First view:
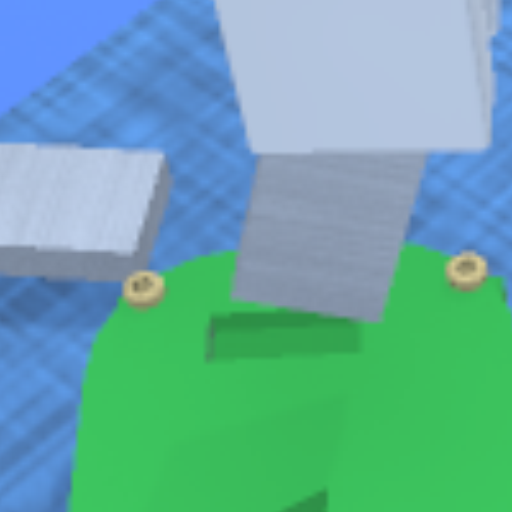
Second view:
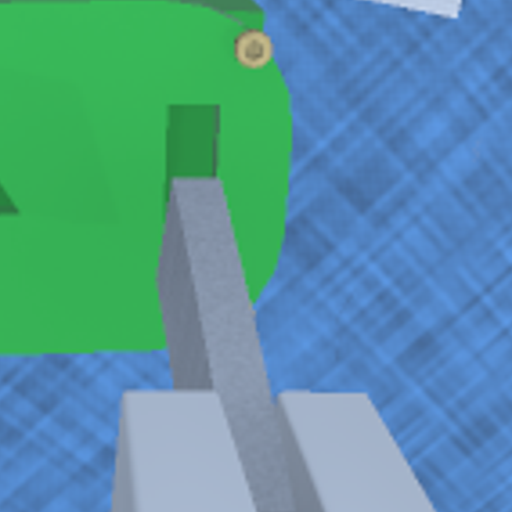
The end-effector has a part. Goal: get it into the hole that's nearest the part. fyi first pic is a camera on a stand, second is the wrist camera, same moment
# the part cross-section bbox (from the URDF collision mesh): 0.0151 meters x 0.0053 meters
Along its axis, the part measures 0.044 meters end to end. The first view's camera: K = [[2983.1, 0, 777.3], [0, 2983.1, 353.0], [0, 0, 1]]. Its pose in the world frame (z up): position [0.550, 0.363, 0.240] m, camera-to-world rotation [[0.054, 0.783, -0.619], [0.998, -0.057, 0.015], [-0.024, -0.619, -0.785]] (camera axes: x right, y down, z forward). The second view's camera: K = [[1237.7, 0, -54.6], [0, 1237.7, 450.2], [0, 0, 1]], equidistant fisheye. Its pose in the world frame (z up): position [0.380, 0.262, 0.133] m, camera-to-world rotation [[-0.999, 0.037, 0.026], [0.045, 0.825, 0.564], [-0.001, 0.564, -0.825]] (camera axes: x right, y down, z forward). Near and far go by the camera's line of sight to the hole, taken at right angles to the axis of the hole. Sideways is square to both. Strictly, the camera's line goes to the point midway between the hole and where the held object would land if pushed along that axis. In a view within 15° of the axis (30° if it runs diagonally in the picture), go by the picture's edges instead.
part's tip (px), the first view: [308, 290]
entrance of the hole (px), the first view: [284, 333]
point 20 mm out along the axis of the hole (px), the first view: [253, 207]
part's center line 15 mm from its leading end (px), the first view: [331, 196]
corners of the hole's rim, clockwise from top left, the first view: [209, 314], [361, 306], [359, 352], [205, 361]
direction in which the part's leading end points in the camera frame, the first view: [-0.27, 0.60, 0.75]
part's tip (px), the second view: [187, 230]
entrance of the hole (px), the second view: [191, 169]
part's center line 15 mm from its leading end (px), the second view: [206, 326]
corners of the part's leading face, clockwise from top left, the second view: [172, 177], [220, 179], [200, 279], [155, 278]
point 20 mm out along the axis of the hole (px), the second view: [224, 239]
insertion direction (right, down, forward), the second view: [0.00, -0.56, 0.83]
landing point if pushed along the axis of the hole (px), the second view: [174, 199]
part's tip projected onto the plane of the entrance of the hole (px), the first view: [320, 345]
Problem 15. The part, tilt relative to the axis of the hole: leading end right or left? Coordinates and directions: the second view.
right
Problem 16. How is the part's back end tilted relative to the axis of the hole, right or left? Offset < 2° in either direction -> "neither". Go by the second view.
left
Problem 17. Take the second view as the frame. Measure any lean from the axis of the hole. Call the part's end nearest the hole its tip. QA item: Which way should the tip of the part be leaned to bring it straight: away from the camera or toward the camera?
The tip should be leaned 15° away from the camera.
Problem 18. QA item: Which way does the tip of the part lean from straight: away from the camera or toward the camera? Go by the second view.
The tip leans 15° toward the camera.
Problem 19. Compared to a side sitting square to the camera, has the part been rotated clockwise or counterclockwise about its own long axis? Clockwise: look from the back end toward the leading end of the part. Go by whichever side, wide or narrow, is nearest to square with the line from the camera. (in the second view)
clockwise
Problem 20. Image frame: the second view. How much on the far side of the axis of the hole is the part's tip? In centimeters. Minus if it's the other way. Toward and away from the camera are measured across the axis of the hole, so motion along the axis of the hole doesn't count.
+0.27
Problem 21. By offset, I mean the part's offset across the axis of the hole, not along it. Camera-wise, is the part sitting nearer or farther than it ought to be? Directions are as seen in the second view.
farther
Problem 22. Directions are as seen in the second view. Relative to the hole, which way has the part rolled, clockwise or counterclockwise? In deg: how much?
3° clockwise
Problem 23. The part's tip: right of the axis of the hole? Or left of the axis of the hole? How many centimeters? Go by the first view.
0.34 cm right
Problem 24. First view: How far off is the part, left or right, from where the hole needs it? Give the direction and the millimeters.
3.4 mm right
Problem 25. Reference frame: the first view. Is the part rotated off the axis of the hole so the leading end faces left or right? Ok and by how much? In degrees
17° left
